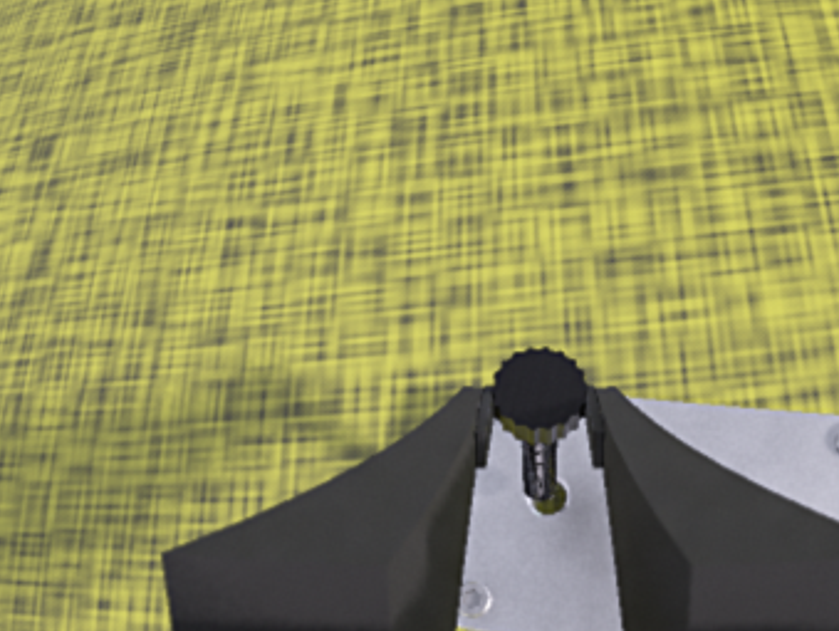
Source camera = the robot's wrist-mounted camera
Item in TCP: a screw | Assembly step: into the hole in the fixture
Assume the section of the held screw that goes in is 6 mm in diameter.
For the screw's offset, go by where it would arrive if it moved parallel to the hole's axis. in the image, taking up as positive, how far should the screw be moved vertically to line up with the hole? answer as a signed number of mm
+0.8 mm

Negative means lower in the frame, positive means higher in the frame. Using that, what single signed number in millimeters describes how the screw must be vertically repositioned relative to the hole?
+0.8 mm

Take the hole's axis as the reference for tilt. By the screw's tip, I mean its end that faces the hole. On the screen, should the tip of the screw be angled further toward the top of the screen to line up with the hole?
Yes

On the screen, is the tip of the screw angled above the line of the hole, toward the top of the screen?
No

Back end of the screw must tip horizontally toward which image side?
Left

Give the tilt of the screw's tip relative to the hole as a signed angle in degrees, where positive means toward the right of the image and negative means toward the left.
-10°
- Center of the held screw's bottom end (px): [539, 487]
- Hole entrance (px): [548, 496]
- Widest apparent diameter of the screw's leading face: 32 px
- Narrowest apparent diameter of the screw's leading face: 29 px
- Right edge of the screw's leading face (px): [555, 487]
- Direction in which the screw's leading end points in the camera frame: [0.00, 0.62, 0.79]
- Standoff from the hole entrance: 9.0 mm
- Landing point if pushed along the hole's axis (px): [548, 500]
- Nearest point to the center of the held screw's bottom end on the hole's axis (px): [539, 483]
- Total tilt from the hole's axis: 13 deg
